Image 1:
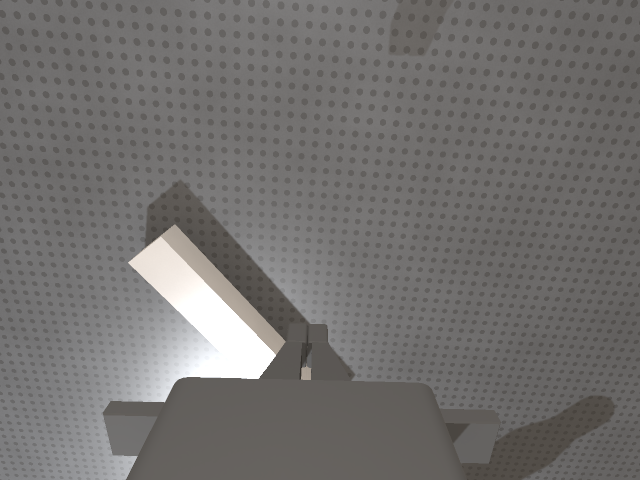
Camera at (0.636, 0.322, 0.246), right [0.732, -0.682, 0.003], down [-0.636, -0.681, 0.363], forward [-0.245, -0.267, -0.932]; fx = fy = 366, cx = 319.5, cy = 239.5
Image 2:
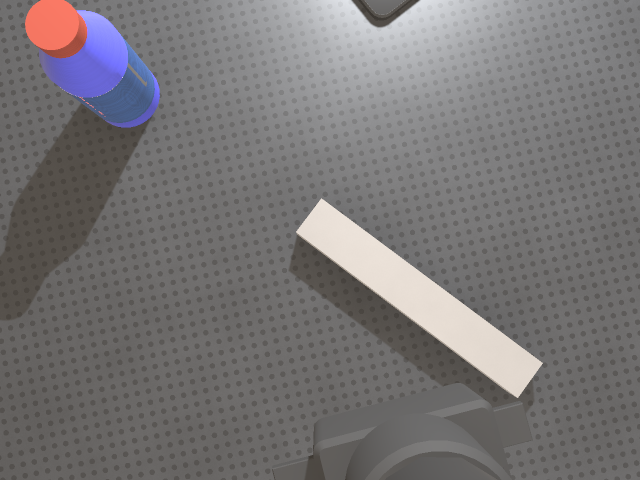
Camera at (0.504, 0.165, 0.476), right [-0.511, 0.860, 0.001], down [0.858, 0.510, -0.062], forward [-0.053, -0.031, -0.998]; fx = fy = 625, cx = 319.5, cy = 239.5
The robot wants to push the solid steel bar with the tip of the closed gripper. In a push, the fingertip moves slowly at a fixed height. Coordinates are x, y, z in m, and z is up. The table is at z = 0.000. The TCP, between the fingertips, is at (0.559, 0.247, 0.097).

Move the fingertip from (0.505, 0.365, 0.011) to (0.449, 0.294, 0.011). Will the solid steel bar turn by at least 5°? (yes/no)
yes
